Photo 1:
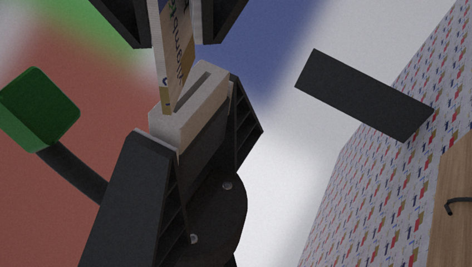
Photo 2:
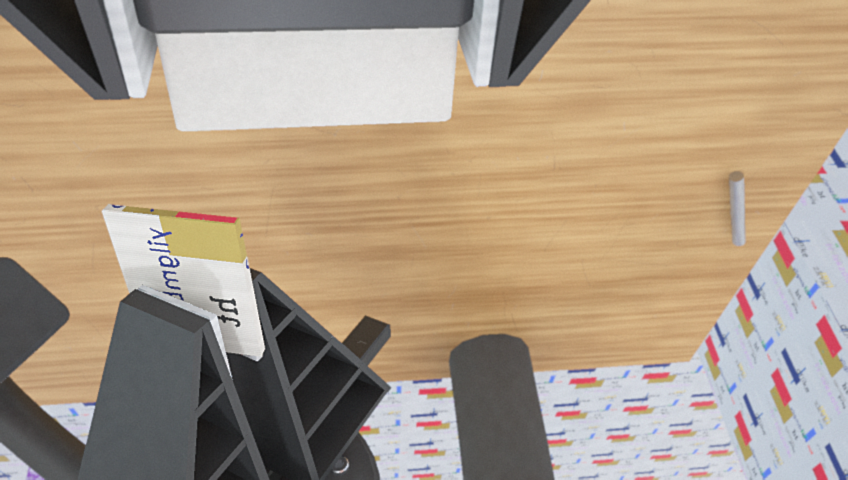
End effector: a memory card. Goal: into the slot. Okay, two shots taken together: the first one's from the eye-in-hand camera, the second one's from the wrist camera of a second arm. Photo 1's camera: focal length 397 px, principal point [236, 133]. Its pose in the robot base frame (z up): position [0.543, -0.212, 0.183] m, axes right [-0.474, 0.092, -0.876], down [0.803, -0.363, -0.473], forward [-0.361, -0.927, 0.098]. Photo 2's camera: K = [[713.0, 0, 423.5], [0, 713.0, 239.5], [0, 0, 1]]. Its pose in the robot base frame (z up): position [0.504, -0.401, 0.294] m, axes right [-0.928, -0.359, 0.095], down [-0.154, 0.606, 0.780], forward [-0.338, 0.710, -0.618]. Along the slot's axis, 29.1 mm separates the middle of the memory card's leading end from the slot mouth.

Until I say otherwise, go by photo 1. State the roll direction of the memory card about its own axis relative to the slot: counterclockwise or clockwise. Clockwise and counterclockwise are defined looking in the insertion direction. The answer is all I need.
counterclockwise
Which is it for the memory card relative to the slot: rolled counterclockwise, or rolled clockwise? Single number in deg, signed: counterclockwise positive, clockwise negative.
18
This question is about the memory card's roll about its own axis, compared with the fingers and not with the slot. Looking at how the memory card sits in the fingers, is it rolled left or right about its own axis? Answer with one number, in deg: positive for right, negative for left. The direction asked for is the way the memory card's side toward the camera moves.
-18
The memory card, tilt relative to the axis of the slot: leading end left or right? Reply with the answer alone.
right
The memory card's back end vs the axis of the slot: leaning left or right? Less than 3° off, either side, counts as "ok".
left
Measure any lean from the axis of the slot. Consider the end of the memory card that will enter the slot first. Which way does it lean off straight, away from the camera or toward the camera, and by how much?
Toward the camera, 5°
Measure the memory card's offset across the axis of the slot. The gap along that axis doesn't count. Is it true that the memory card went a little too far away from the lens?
No
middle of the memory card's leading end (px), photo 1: [180, 84]
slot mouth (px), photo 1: [191, 91]
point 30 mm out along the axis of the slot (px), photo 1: [194, 18]
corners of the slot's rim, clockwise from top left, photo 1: [205, 71], [211, 73], [175, 113], [169, 110]
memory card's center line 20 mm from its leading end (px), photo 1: [173, 11]
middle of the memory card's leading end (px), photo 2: [170, 213]
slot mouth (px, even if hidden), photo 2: [315, 99]
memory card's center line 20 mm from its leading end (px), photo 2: [193, 300]
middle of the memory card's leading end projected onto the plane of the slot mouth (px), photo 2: [130, 60]
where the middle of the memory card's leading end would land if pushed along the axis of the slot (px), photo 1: [179, 153]
